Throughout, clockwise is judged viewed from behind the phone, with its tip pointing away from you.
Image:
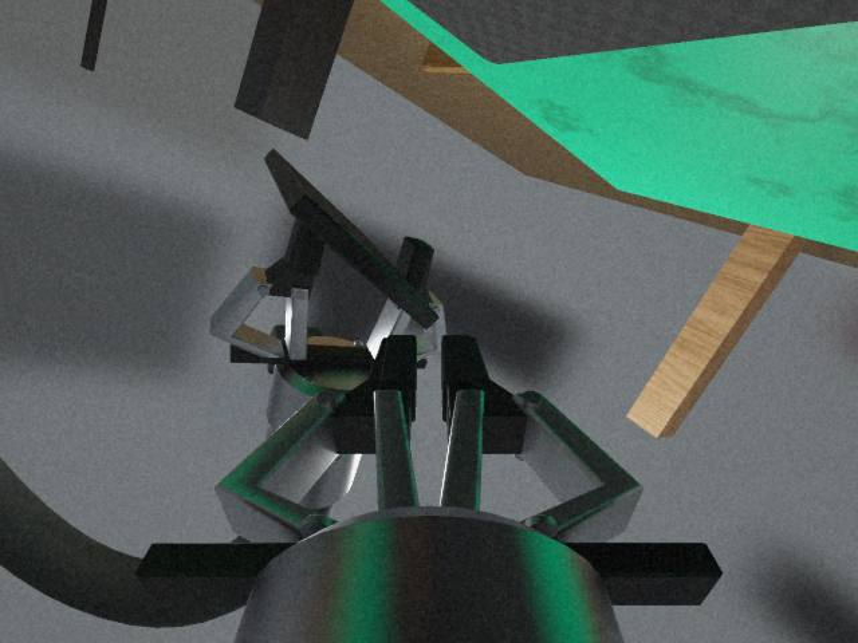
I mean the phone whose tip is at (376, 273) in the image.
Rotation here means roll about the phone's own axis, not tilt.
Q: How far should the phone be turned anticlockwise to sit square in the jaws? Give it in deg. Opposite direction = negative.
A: -31
